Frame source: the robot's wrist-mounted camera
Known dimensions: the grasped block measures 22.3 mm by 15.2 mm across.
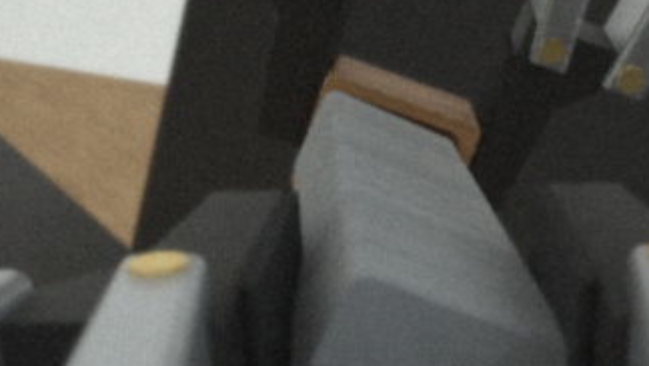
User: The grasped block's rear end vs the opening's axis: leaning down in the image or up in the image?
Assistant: Down
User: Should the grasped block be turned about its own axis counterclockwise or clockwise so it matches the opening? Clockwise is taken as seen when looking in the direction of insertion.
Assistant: Counterclockwise
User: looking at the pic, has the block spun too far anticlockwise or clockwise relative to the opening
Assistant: clockwise
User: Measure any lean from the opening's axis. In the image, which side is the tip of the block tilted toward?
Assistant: Left
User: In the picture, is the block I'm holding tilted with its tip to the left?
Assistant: Yes
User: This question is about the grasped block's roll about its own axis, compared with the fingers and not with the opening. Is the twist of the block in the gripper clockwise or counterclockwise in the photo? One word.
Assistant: clockwise
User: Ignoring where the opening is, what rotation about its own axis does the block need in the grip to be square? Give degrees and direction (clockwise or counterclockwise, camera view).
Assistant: 26.3° counterclockwise
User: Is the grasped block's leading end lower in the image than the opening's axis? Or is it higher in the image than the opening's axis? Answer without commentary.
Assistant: Higher
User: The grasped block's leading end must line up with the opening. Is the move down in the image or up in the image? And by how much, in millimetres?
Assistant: Down, 4.8 mm
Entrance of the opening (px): (385, 158)
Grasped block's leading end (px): (374, 158)
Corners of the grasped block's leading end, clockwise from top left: (328, 86), (457, 142), (416, 225), (290, 174)
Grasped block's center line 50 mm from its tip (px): (408, 281)
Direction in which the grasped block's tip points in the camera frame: [-0.10, -0.39, 0.91]
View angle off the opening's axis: 12.8 degrees
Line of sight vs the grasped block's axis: 16.1 degrees
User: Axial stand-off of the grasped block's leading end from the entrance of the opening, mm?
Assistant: Hard to tell from nearly end-on: probably 18 to 36 mm. A look from the side would help.
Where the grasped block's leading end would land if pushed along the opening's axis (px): (378, 132)
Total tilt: 7.0 degrees
